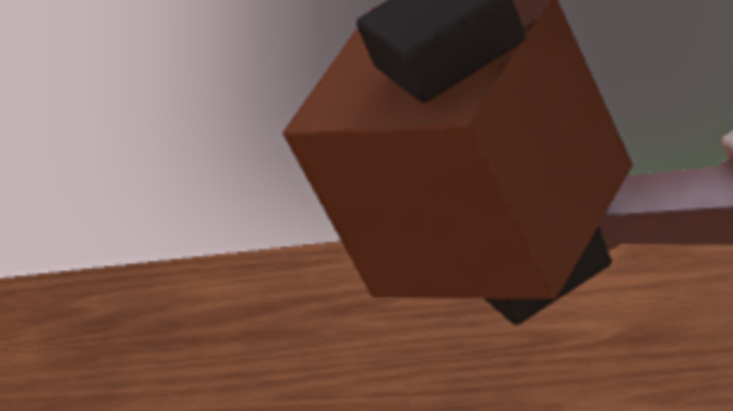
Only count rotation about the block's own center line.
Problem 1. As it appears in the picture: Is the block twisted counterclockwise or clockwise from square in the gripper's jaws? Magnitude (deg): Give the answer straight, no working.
5 deg counterclockwise
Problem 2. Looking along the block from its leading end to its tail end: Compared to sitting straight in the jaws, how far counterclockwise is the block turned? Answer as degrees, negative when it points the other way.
+5
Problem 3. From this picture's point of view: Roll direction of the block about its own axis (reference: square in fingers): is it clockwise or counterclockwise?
Counterclockwise
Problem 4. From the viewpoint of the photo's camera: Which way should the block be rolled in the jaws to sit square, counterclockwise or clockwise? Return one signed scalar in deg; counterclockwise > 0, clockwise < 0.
-5
